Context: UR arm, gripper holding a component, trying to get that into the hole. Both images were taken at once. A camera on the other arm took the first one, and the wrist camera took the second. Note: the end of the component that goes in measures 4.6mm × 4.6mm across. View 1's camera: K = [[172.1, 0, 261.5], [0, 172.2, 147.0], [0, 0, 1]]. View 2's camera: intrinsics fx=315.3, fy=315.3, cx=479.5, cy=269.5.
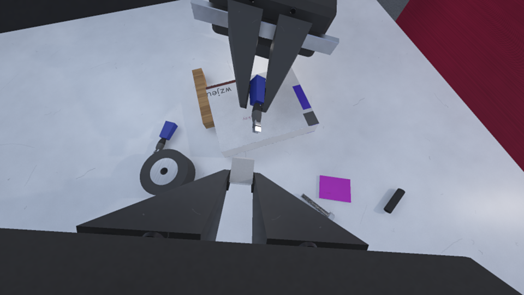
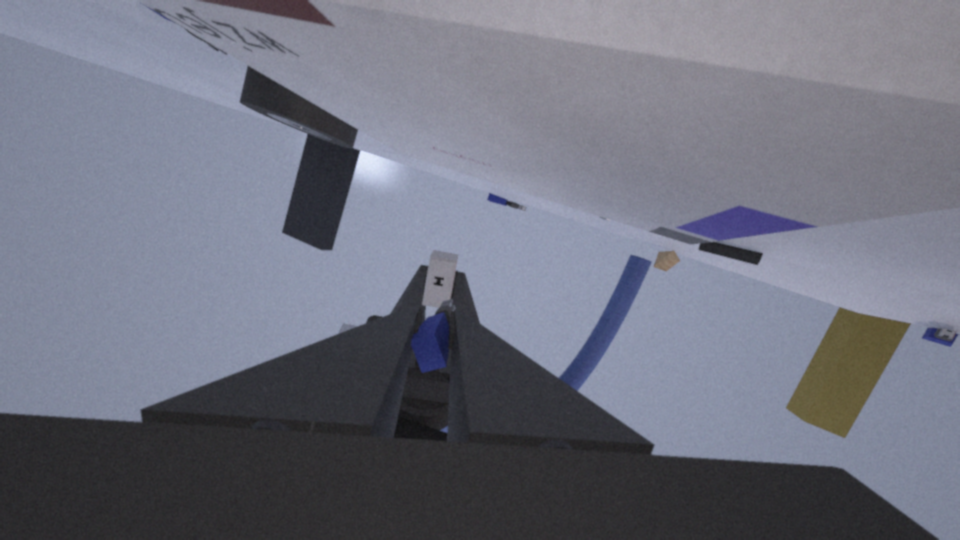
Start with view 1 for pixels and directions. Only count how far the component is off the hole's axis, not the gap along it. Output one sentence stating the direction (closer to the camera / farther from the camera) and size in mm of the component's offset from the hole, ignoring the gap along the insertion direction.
The component is 2.3 mm closer to the camera.
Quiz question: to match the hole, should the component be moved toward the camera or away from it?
Away from it
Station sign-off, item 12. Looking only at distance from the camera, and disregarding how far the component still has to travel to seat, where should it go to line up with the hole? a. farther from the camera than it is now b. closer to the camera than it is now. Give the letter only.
a
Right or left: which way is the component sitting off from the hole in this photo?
right
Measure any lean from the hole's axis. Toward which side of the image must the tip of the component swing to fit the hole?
Left
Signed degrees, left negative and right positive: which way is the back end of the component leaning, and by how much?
-5°
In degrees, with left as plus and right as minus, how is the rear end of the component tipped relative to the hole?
+5°
